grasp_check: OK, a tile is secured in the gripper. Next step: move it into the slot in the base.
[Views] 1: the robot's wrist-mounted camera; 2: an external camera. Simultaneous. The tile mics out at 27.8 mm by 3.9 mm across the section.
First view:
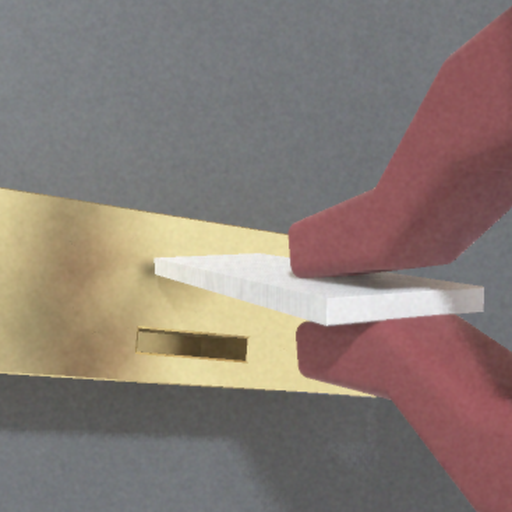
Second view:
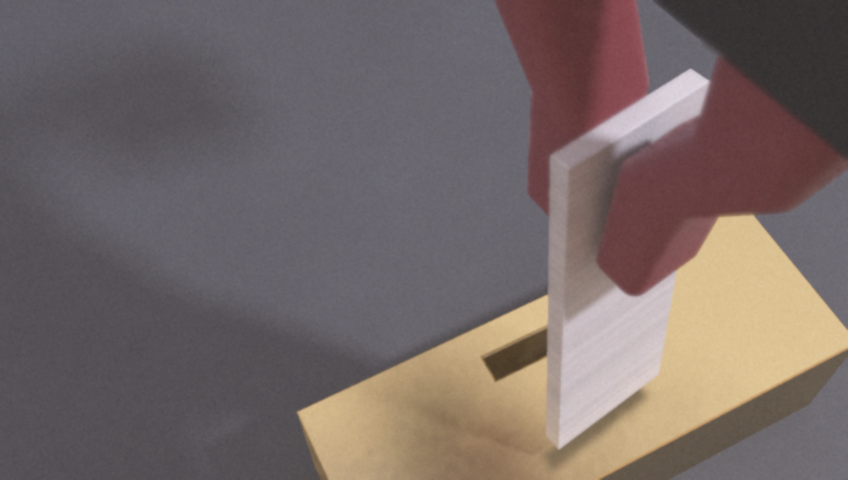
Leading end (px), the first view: (208, 263)
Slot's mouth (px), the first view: (194, 344)
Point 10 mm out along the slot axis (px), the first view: (210, 345)
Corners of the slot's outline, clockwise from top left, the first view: (139, 328), (248, 338), (246, 360), (137, 351)
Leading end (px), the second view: (603, 405)
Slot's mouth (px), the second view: (548, 339)
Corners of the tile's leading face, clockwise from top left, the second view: (545, 436), (645, 363), (658, 375), (558, 450)
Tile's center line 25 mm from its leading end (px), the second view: (609, 337)
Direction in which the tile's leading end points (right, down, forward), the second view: [0.09, 0.64, 0.76]
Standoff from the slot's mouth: 6 mm
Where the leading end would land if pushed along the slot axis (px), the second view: (599, 415)
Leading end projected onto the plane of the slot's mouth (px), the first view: (199, 265)

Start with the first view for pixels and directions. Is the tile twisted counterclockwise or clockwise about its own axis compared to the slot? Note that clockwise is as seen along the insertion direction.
Counterclockwise

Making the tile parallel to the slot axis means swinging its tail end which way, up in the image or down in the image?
Up

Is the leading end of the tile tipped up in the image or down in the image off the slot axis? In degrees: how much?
9° up

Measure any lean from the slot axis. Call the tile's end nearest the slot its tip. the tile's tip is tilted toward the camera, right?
no

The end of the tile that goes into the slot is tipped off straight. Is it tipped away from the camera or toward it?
away

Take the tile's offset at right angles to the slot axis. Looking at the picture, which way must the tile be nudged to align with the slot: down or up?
Down

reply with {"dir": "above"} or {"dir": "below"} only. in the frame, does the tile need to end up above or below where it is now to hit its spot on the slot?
{"dir": "below"}

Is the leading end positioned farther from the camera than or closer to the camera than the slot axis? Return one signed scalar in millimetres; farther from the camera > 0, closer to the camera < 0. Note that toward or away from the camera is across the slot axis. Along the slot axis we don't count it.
3

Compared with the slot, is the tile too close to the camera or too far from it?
Too far

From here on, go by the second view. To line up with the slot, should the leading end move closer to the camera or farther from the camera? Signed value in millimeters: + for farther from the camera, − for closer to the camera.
14

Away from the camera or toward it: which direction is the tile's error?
Toward the camera.

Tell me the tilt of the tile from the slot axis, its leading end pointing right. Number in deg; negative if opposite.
6

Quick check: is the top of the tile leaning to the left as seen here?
Yes.

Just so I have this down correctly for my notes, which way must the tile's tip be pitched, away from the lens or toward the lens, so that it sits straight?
Away
